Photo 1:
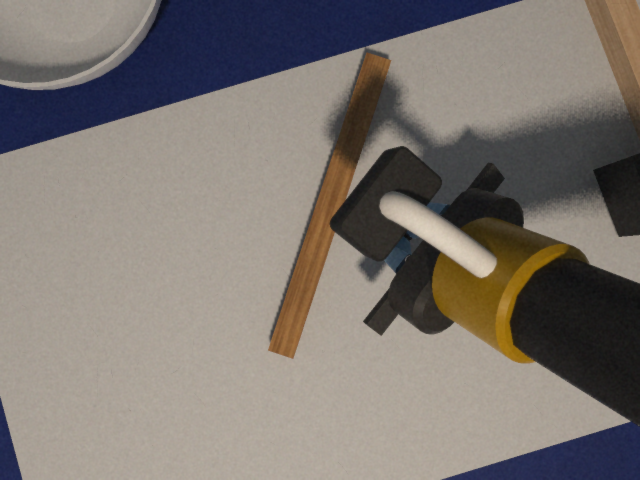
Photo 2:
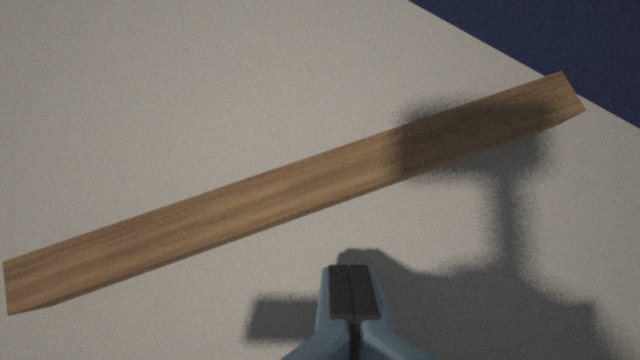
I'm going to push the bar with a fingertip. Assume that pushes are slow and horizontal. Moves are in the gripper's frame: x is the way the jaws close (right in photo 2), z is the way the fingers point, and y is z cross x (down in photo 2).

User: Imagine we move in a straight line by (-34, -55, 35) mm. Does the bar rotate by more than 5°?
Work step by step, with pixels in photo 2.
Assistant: The push goes from (346, 289) to (268, 132).
In photo 2, it goes mostly up.
The center of mass is at (312, 186).
The push's line passes left of the center of mass.
Pushing up, left of the center of mass, turns it clockwise.
Answer: Yes

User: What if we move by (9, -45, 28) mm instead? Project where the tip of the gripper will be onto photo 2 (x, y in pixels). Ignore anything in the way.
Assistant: (366, 157)
